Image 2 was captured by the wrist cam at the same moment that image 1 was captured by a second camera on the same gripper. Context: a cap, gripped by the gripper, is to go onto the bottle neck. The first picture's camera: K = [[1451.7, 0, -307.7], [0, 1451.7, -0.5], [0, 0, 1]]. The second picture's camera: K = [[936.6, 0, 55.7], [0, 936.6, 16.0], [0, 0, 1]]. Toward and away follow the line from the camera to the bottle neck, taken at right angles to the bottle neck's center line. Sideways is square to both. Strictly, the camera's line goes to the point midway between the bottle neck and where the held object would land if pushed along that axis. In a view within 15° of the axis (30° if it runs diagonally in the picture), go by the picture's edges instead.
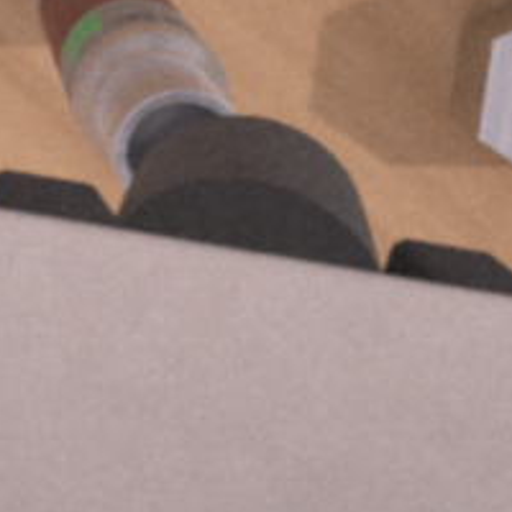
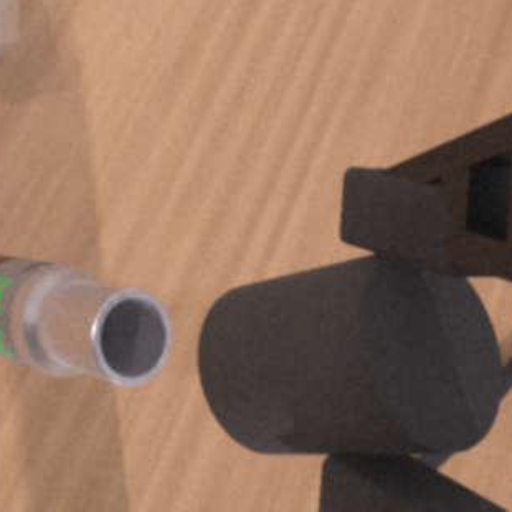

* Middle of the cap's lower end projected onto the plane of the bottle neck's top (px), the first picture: (187, 138)
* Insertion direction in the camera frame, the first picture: [0.16, -0.18, 0.97]
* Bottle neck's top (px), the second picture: (133, 337)
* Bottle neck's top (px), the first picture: (182, 154)
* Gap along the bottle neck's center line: 26 mm
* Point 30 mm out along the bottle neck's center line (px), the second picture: (270, 372)

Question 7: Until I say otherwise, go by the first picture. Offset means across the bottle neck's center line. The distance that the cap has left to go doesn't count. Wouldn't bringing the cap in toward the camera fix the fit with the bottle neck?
No

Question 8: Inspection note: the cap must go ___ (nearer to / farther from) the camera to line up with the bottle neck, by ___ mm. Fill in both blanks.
Farther from, 1 mm

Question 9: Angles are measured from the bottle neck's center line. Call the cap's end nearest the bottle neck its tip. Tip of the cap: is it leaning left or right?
Right.
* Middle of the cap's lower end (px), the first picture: (241, 227)

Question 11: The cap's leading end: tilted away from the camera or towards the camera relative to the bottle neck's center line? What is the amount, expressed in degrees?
11° away
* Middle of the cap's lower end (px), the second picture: (261, 367)
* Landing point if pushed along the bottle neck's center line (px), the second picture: (143, 337)
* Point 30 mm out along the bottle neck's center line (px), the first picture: (244, 262)
